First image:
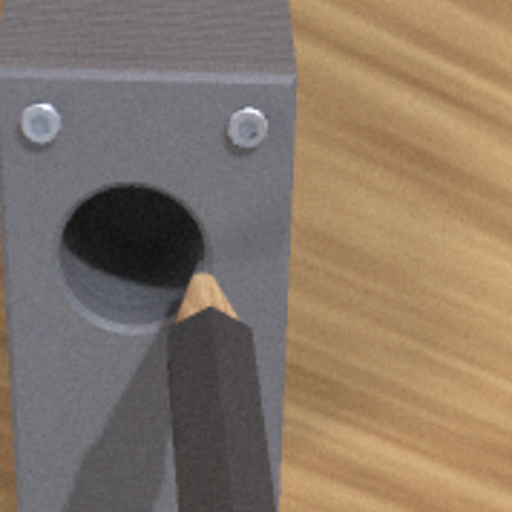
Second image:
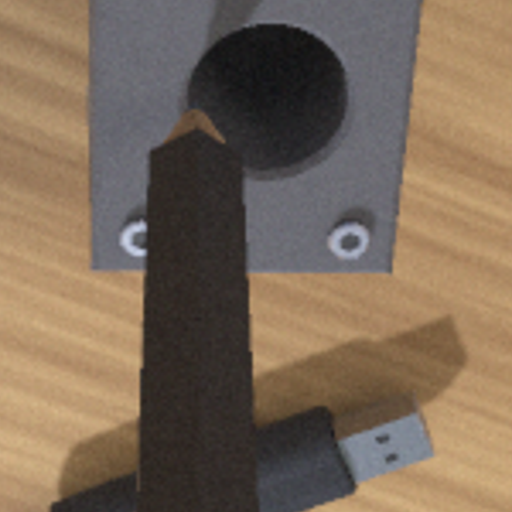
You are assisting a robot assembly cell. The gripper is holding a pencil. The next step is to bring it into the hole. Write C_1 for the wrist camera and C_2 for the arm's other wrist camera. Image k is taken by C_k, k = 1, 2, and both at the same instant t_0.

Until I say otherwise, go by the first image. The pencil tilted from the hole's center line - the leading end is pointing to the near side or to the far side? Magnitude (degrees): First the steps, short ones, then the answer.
If it were straight, the pencil would be seen about 25° from end-on
It's seen about 30° from end-on
Its tail end leans 30 - 25 = 5° to the far side, so its leading end points to the near side
Answer: near side, 5°

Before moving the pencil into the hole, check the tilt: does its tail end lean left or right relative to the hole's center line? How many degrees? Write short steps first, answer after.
Leading end at (200, 265)
30 mm back along its center line: (215, 410)
If it were straight, that would be at (202, 388)
The difference has a component of 14.0 px right
At about 9.26 px/mm, that's 14.0 / 9.26 = 1.5 mm
Its tail end leans asin(1.5 / 30) = 3° that way, so its leading end points left
Answer: right, 3°
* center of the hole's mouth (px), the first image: (132, 260)
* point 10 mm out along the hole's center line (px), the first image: (131, 298)
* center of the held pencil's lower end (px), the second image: (194, 107)
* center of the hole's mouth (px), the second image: (268, 102)
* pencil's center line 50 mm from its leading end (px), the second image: (195, 329)
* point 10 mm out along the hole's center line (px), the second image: (275, 147)
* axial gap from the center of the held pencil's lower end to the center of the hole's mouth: 1.3 mm
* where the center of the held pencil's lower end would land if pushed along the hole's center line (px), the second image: (193, 101)
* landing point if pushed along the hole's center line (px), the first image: (200, 261)

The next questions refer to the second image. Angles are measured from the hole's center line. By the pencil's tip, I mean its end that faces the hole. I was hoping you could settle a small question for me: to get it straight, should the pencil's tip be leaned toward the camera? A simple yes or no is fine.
Yes

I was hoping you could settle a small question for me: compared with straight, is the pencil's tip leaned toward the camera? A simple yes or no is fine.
No
